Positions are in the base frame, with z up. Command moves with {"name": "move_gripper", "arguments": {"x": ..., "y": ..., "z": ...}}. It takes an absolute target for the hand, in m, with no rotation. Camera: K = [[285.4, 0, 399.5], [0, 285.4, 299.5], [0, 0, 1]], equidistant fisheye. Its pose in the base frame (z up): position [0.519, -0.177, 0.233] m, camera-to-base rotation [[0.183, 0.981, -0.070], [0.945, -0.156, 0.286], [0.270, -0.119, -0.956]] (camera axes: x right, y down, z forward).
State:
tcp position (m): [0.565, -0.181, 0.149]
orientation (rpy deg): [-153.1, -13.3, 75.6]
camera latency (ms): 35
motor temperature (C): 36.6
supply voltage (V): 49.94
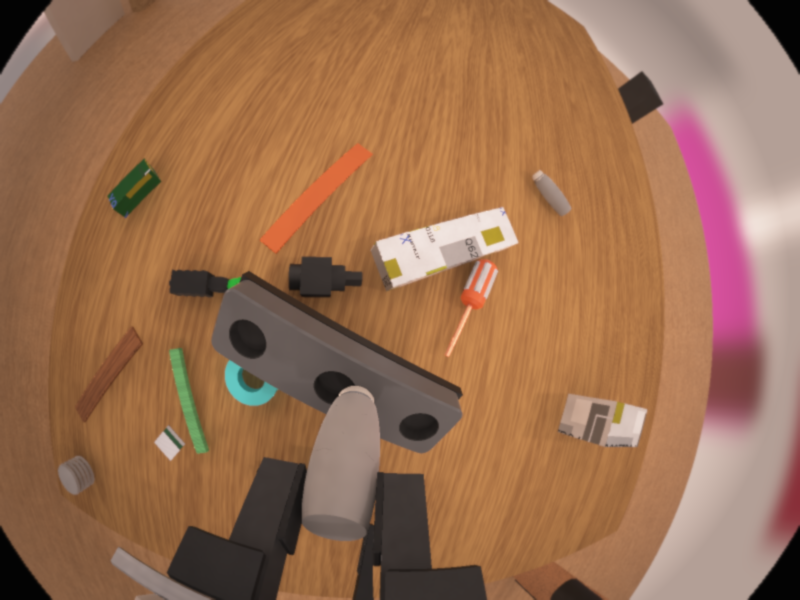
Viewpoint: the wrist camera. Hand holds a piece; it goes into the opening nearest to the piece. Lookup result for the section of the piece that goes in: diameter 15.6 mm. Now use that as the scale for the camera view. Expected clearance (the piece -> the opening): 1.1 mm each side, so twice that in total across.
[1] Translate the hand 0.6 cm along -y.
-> {"name": "move_gripper", "arguments": {"x": 0.565, "y": -0.187, "z": 0.149}}
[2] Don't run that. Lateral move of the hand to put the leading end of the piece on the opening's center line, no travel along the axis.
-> {"name": "move_gripper", "arguments": {"x": 0.559, "y": -0.189, "z": 0.148}}
